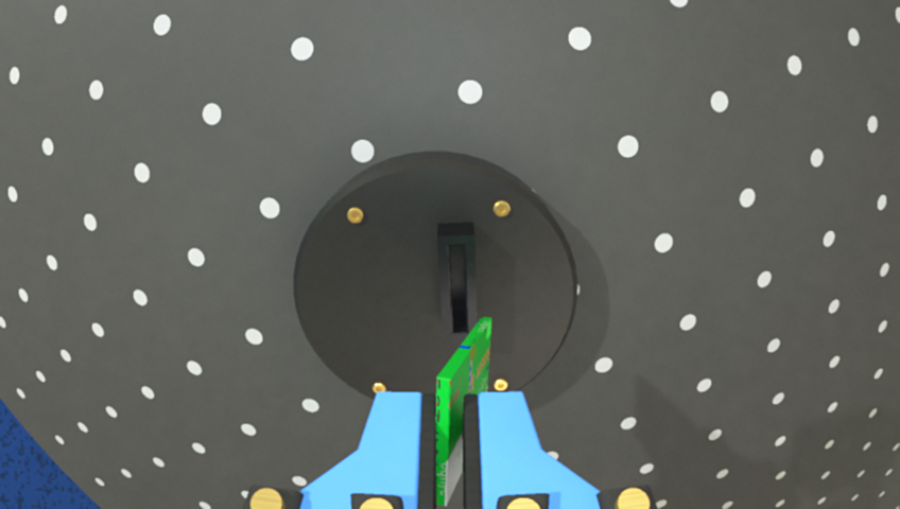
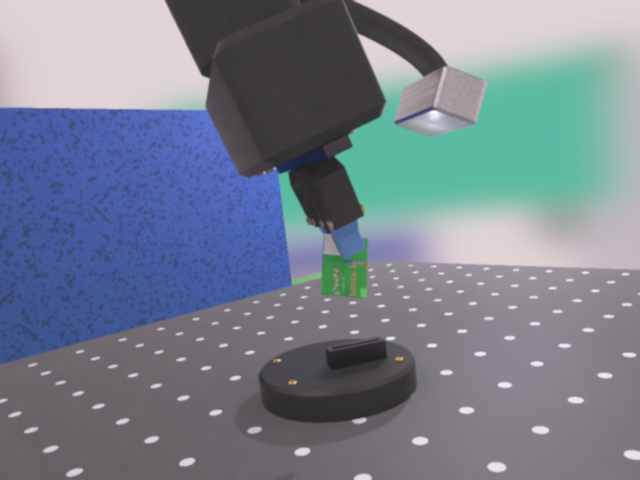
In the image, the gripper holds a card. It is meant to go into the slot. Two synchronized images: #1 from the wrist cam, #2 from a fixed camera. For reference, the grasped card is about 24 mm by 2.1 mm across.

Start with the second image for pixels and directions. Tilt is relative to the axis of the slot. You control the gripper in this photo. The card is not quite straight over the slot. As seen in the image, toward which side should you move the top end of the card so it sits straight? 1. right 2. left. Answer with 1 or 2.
2

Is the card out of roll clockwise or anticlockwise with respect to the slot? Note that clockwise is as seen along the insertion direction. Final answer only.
Clockwise

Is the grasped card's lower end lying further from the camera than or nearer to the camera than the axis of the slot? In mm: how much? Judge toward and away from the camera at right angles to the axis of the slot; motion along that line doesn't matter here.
Nearer, 6 mm

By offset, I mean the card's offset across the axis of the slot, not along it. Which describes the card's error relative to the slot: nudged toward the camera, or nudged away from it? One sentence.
It's nudged toward the camera.

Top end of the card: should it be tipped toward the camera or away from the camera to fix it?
toward

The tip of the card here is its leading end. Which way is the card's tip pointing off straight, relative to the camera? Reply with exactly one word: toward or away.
toward
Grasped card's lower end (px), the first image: (483, 370)
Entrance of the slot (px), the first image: (458, 292)
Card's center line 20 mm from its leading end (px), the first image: (460, 412)
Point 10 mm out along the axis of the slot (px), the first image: (459, 310)
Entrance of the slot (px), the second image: (355, 343)
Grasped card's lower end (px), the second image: (343, 296)
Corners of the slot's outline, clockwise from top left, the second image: (331, 347), (376, 338), (378, 339), (333, 349)
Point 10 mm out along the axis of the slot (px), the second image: (353, 325)
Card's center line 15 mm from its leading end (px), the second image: (344, 267)
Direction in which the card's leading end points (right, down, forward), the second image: [-0.04, 0.98, -0.21]
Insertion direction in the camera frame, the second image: [0.11, 0.99, 0.11]
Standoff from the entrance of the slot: 28 mm
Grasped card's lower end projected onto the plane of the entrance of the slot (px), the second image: (349, 347)
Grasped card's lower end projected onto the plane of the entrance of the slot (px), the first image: (477, 307)
